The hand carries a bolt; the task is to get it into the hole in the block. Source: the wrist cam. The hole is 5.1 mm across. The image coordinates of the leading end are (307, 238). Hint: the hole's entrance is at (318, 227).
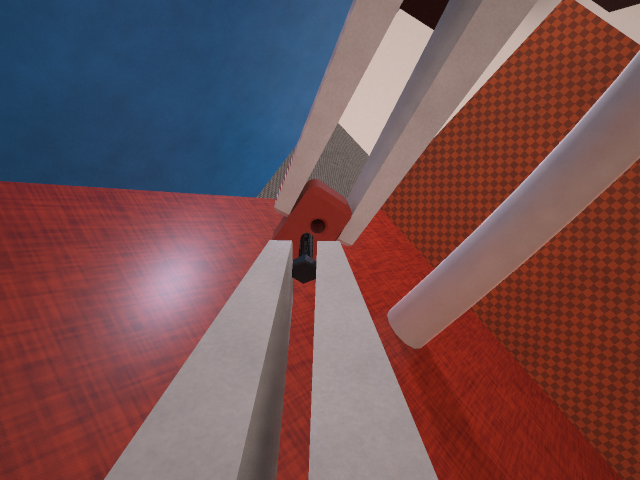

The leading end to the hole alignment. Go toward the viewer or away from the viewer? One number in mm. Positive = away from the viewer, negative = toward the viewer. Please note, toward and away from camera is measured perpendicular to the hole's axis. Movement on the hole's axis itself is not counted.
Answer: 1.3
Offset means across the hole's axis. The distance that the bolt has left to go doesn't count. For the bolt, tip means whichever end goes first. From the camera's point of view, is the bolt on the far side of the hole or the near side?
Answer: The near side
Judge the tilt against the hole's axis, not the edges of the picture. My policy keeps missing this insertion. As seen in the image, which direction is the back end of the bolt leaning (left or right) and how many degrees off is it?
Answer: Left, 3 degrees
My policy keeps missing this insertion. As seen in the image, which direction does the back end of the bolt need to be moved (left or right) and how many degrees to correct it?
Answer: Right, 3 degrees
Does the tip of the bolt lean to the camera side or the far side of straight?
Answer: It leans to the camera side, by 7°.
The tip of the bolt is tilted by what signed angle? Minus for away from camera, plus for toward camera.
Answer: +7°
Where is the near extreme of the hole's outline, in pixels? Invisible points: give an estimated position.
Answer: (317, 219)
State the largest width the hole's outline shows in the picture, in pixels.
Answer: 15 px
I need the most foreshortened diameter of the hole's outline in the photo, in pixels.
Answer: 15 px
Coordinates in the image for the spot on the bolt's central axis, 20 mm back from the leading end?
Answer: (304, 271)
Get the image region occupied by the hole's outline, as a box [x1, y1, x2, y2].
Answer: [310, 219, 325, 234]
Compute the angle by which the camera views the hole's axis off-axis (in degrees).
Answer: 17°
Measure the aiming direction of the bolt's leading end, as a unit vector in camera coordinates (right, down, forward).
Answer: [0.01, -0.43, 0.90]
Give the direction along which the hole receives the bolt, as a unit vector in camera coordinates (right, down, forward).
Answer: [-0.04, -0.32, 0.95]
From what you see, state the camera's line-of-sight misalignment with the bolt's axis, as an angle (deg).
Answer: 25°
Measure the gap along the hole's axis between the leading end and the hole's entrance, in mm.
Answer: 14.8 mm
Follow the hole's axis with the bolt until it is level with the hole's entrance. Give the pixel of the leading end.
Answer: (306, 224)
